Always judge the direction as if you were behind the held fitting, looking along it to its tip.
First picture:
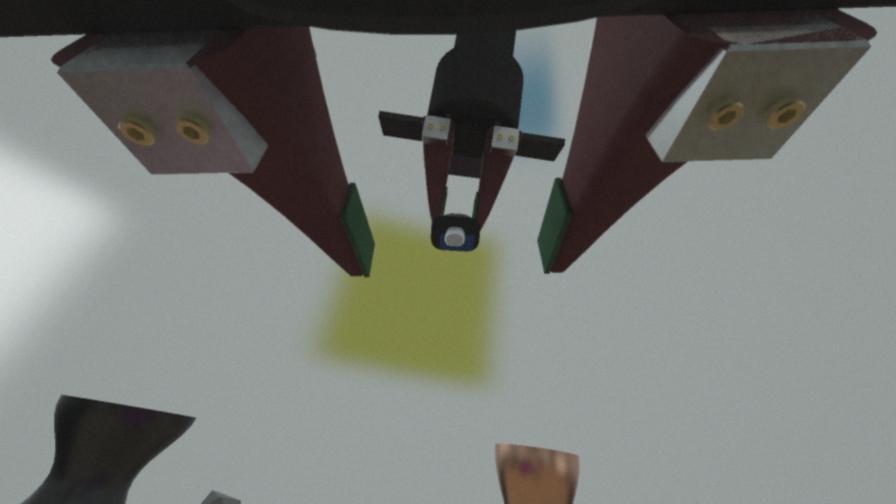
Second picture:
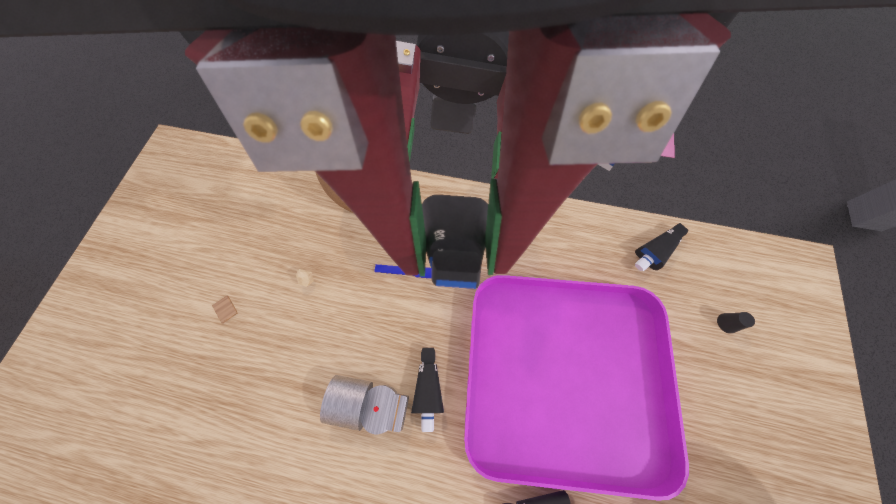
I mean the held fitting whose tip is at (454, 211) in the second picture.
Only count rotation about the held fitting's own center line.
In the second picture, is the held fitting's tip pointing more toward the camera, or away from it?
Away
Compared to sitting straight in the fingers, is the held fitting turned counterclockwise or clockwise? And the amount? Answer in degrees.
Clockwise, 6°
